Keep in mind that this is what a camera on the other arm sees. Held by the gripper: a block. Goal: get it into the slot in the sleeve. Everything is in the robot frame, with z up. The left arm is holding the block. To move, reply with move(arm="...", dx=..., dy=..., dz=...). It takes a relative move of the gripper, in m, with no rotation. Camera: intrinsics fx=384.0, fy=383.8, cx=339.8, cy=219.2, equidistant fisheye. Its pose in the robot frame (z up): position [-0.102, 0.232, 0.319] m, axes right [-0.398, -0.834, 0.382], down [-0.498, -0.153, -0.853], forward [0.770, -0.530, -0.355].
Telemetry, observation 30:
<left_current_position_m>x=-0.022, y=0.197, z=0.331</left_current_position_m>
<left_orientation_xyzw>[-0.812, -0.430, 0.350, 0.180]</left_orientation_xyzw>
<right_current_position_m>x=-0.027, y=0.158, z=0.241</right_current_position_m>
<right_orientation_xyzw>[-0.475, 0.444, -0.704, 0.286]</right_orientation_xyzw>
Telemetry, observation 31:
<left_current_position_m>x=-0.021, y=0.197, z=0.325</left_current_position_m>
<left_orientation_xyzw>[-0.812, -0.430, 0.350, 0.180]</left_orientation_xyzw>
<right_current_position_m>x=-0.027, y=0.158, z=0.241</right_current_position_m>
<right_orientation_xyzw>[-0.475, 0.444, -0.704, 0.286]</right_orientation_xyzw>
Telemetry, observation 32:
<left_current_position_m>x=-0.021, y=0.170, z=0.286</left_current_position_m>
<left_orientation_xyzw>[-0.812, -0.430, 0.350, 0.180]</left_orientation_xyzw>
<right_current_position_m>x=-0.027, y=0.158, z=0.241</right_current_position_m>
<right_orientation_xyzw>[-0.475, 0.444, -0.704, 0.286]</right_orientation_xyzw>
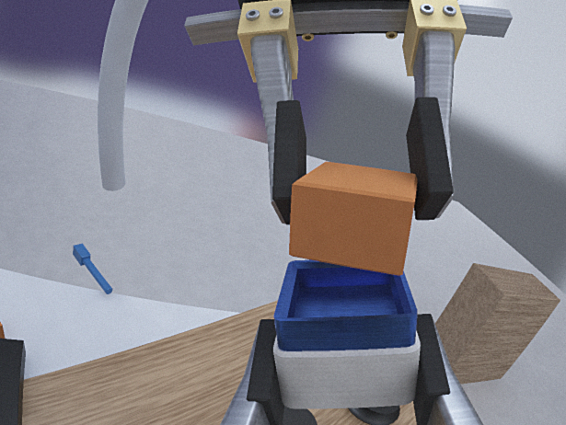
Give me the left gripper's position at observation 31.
x=-0.021, y=0.197, z=0.325
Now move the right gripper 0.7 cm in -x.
move(arm="right", dx=-0.007, dy=0.000, dz=0.000)
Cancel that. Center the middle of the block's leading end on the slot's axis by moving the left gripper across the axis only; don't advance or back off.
move(arm="left", dx=0.002, dy=0.002, dz=-0.001)
